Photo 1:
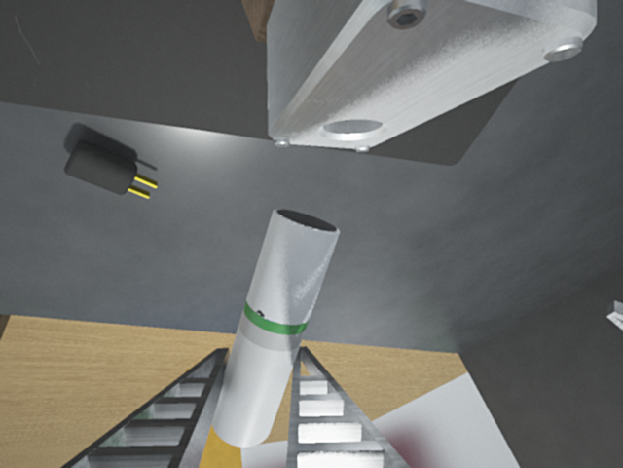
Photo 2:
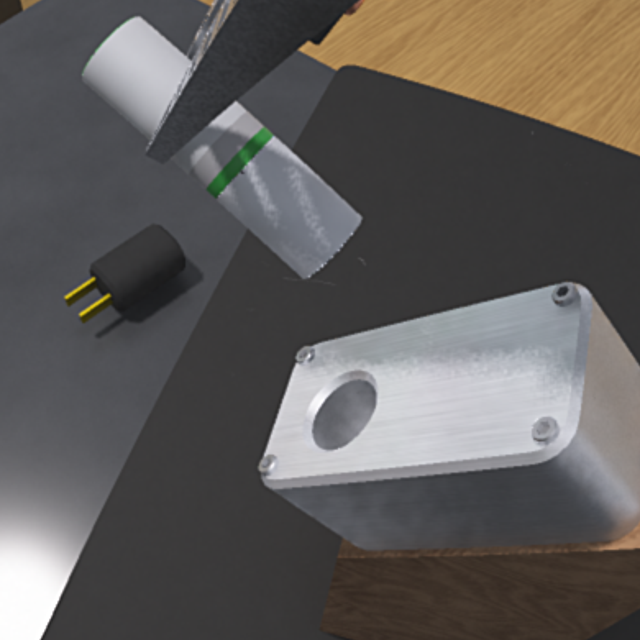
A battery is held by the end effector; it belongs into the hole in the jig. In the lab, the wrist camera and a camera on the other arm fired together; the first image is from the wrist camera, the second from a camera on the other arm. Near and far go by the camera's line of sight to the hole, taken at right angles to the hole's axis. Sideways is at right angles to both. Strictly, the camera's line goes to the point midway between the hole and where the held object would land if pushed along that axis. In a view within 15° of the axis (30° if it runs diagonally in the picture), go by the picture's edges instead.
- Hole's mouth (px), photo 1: (352, 130)
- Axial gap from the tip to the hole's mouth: 29 mm
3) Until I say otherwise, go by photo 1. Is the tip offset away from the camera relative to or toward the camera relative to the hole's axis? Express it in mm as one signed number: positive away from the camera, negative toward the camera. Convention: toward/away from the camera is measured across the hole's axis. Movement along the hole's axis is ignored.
-22
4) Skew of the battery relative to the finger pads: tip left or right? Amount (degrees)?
Right, 18.7 deg
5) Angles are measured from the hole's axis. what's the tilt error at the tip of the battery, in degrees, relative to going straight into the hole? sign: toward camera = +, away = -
+10.0°
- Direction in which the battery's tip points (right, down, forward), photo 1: [0.31, -0.93, -0.20]
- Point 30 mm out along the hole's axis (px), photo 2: (252, 339)
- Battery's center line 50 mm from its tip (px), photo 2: (161, 92)
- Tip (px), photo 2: (333, 249)
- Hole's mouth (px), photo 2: (339, 410)
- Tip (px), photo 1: (307, 219)
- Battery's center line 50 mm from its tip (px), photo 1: (255, 379)
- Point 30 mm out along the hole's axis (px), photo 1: (353, 223)
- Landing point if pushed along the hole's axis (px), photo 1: (305, 107)
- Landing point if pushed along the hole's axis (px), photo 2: (411, 325)
